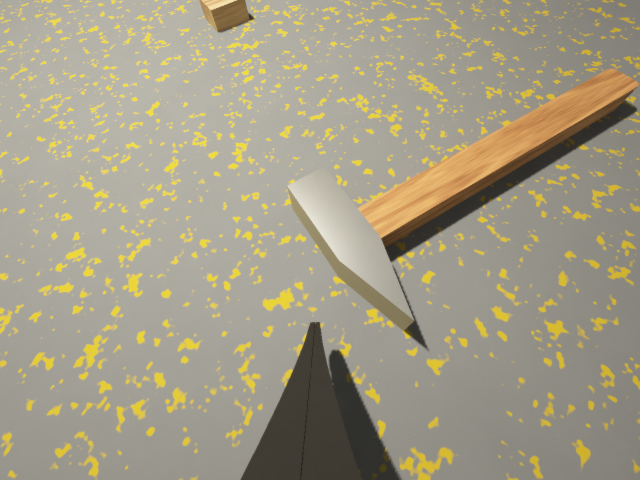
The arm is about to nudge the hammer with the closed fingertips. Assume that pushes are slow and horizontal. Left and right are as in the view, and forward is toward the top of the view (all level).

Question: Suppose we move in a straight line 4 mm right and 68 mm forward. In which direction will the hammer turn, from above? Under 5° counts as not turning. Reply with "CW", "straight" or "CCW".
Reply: CW

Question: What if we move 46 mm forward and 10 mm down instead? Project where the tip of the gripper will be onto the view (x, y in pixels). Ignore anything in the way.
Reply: [317, 254]

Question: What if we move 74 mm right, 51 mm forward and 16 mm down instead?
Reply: [436, 248]

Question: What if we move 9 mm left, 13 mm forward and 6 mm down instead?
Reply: [299, 305]

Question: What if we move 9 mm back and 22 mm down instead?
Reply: [318, 353]

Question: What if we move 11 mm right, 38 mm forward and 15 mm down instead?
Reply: [335, 269]

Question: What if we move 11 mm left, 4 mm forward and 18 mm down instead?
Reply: [299, 327]
